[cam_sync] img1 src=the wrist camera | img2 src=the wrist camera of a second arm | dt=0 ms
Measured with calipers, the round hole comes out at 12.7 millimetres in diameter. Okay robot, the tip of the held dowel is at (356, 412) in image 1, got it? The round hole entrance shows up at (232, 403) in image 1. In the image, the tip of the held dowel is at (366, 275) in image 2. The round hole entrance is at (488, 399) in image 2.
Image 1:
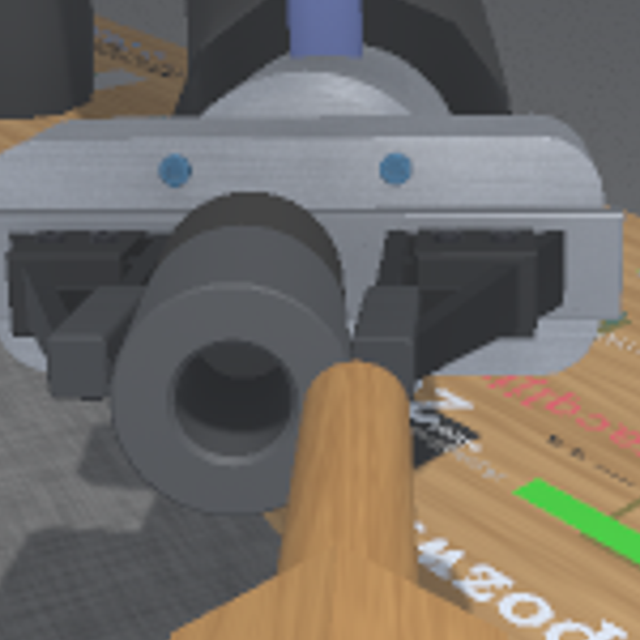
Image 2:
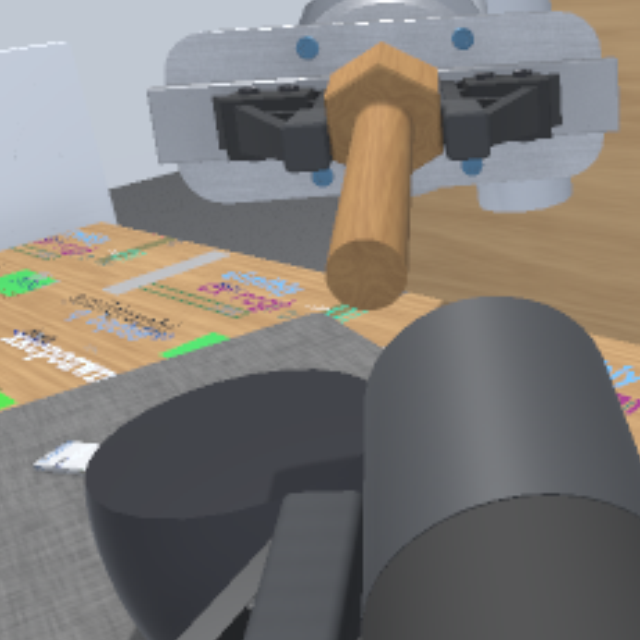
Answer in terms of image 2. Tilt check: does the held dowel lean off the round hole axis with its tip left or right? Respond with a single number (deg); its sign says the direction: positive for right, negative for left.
-3
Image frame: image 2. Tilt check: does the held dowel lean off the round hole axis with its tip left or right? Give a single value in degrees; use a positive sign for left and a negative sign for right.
3
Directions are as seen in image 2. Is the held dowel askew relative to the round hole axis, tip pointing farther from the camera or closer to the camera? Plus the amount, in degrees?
0 degrees
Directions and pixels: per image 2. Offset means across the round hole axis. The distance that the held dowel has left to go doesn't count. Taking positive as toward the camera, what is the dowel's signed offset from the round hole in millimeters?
+5.5 mm
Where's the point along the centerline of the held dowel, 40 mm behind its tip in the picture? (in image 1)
(345, 615)
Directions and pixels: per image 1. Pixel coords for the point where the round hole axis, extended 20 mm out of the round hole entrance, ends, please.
(222, 472)
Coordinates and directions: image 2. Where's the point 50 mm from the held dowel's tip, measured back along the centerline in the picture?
(384, 132)
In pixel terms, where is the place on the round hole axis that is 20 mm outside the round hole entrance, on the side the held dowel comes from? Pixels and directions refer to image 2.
(471, 304)
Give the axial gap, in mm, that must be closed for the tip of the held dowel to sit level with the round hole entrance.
19.9 mm
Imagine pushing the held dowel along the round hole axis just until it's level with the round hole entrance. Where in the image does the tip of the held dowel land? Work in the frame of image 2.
(365, 368)
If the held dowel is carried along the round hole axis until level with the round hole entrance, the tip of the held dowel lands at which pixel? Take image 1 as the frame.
(349, 350)
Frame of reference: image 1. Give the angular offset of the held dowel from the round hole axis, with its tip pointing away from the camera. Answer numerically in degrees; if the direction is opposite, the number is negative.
-1
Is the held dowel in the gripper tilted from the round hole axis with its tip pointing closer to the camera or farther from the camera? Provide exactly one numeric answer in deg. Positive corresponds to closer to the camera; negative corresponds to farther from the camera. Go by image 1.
1
